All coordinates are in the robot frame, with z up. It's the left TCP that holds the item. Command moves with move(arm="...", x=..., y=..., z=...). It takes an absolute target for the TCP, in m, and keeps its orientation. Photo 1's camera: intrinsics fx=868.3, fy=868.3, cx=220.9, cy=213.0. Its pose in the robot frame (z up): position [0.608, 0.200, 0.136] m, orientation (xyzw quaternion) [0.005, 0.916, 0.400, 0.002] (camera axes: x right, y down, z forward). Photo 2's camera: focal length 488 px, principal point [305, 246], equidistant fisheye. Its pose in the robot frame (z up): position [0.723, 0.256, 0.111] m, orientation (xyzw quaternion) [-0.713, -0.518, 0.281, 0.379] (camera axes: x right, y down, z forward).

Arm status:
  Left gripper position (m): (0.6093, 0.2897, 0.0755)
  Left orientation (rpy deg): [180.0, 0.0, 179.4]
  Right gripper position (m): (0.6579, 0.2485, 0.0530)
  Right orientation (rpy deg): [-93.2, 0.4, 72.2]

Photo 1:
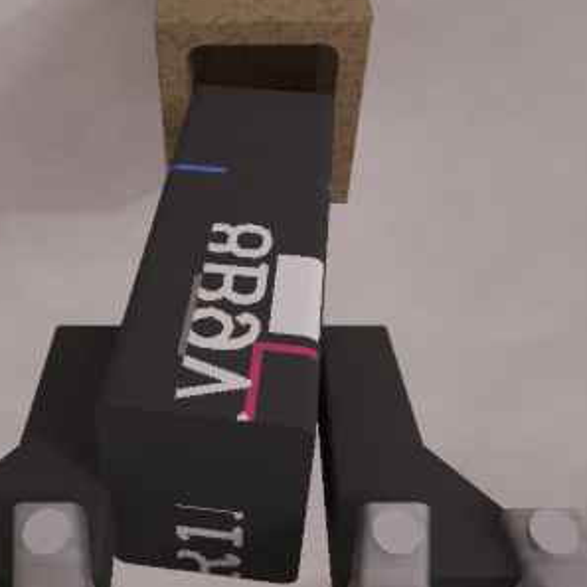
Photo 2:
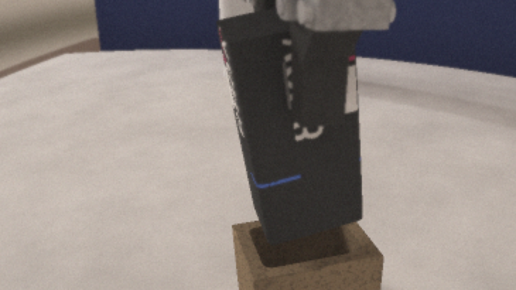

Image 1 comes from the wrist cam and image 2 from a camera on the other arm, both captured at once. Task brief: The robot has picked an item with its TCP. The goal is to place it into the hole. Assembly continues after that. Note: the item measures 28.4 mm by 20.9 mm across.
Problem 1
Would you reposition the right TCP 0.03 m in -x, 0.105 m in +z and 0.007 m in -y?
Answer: move(arm="right", x=0.6279, y=0.2415, z=0.1580)
